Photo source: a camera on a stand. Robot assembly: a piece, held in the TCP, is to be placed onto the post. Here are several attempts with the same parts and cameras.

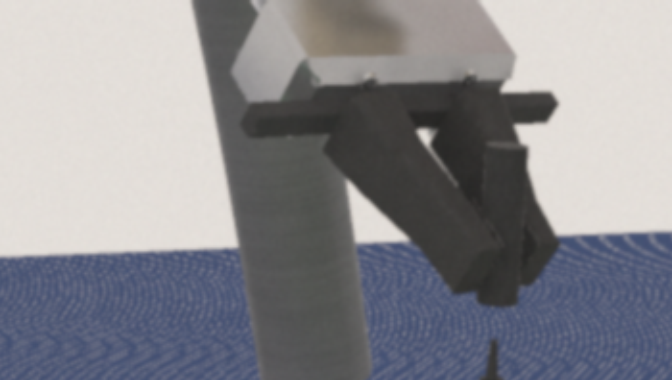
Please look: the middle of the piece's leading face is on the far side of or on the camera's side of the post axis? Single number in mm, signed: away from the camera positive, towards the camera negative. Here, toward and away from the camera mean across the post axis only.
0.0

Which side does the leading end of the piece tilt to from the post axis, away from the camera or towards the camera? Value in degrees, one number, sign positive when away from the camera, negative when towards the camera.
0

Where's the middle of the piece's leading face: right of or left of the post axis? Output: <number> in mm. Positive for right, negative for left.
0.0
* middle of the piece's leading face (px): [496, 302]
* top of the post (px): [494, 339]
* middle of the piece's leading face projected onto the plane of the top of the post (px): [494, 339]

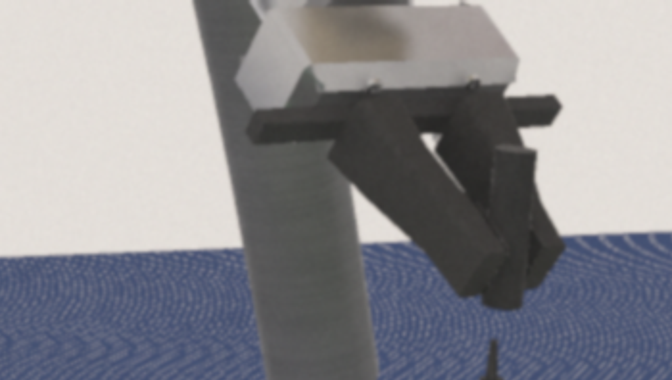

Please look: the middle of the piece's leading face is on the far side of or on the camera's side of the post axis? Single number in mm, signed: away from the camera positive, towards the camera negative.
+1.1

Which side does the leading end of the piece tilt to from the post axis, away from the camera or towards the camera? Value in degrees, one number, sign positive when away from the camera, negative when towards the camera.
0

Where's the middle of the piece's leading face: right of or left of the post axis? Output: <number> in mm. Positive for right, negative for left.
+1.3
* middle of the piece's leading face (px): [501, 305]
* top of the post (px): [494, 339]
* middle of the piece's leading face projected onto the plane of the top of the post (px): [499, 338]

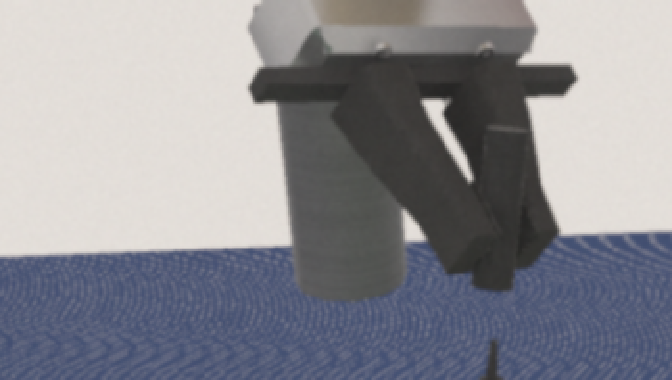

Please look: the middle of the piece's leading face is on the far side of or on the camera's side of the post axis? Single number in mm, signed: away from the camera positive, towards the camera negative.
+0.5

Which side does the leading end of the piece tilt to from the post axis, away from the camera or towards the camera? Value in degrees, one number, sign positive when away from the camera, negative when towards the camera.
-2

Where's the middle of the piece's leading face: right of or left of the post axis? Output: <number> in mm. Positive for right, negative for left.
-1.6
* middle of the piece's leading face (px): [491, 287]
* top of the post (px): [494, 339]
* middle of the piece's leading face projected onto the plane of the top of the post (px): [488, 338]

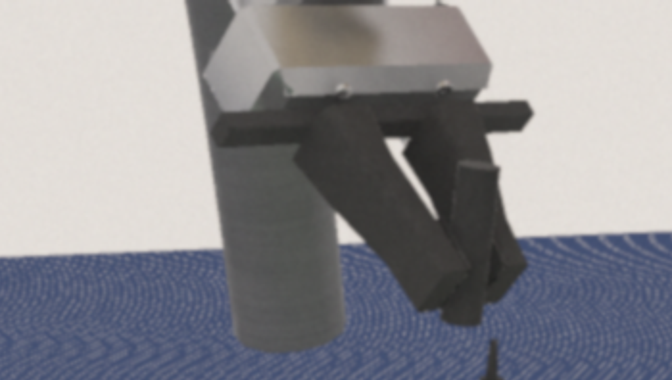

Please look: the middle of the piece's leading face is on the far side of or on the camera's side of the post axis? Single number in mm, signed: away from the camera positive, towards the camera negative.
-2.9

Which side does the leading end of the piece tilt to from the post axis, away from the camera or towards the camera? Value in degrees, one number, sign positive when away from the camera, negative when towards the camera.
+1

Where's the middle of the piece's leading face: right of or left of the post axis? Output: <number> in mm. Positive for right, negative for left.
-9.1
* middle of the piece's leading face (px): [460, 321]
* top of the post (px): [494, 339]
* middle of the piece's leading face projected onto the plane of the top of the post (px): [459, 339]

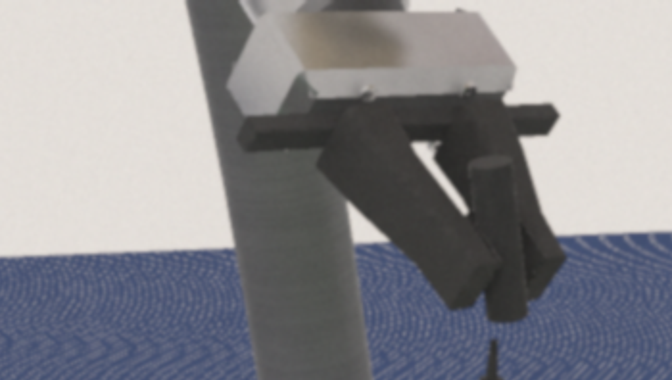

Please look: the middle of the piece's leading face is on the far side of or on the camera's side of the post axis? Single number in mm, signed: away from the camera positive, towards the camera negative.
-7.8

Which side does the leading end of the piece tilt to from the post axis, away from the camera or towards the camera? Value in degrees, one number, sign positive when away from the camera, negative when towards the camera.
+8

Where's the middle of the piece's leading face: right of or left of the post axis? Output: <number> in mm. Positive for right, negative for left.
+3.1
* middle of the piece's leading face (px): [507, 316]
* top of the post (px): [494, 339]
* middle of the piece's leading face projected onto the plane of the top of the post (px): [505, 347]

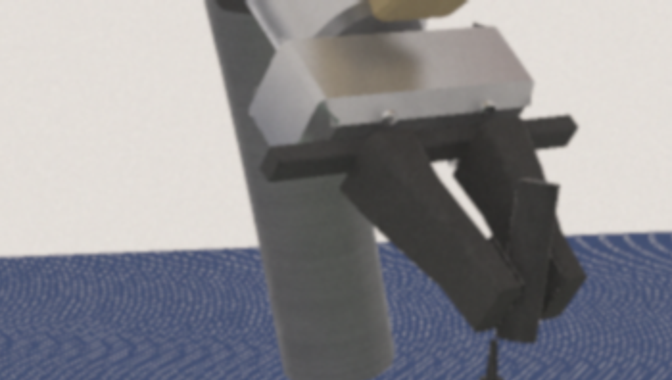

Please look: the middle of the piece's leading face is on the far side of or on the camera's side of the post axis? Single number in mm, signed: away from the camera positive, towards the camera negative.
-5.4

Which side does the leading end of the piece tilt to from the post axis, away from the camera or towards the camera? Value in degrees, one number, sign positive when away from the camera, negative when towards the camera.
-6

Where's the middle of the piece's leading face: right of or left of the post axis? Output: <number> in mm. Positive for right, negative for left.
+5.5
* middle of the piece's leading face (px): [515, 339]
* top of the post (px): [494, 339]
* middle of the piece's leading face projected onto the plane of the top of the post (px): [515, 345]

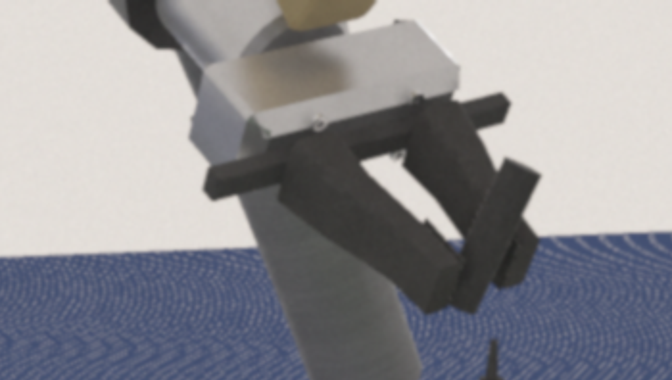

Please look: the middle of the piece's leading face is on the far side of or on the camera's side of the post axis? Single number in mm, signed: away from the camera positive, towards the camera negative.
+12.4

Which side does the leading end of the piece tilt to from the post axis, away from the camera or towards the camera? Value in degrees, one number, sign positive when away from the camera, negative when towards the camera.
-3

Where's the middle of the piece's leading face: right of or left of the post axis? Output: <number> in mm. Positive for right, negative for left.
-10.6
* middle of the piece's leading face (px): [456, 305]
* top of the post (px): [494, 339]
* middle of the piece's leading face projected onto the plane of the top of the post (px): [455, 325]

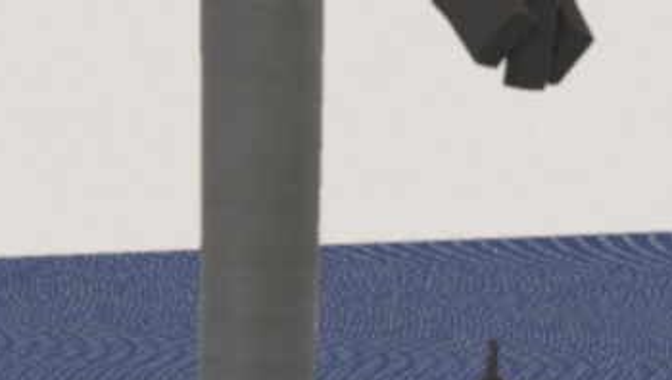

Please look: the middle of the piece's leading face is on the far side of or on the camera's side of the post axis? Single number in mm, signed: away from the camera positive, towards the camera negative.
+0.9

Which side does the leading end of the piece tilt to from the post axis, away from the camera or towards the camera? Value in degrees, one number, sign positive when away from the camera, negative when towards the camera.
-1

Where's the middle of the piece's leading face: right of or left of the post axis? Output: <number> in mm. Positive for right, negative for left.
+3.1
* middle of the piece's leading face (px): [523, 88]
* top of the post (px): [494, 339]
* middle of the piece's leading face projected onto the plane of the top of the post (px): [506, 339]
